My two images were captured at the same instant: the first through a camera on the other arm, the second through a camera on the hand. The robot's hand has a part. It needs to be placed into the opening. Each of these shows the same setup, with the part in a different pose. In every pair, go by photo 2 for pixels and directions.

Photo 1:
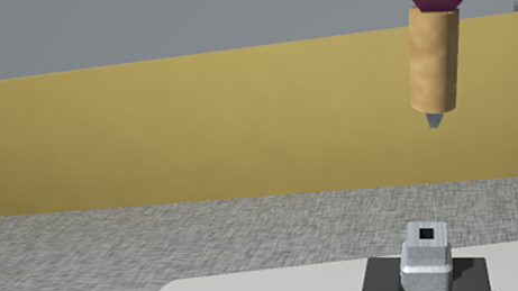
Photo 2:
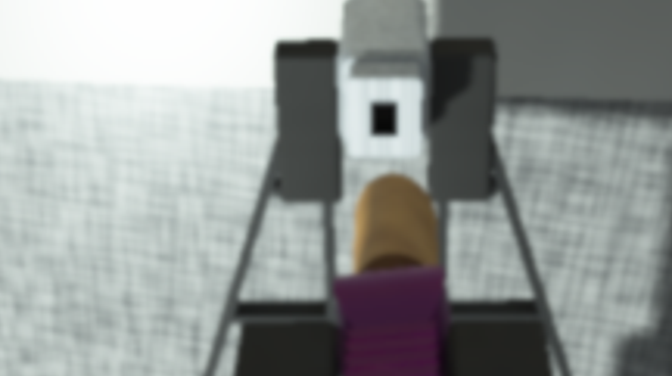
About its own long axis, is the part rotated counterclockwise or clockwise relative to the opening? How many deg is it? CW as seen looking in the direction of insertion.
6.6° counterclockwise

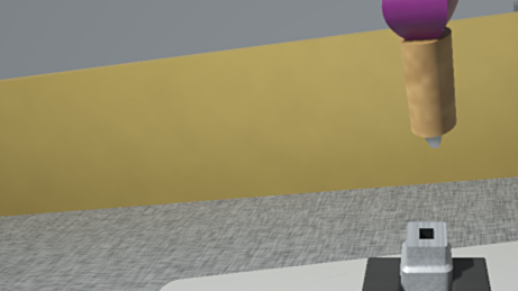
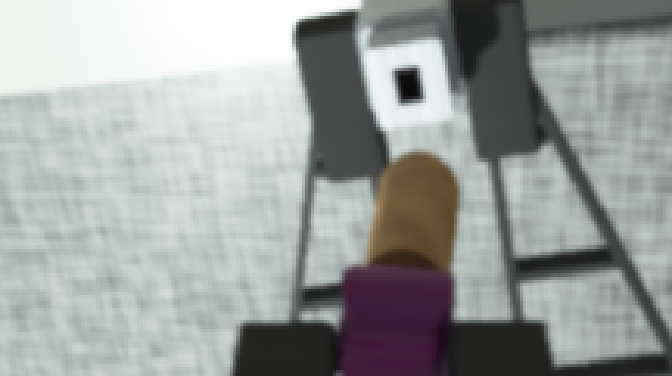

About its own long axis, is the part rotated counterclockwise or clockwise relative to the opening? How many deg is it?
11.4° clockwise
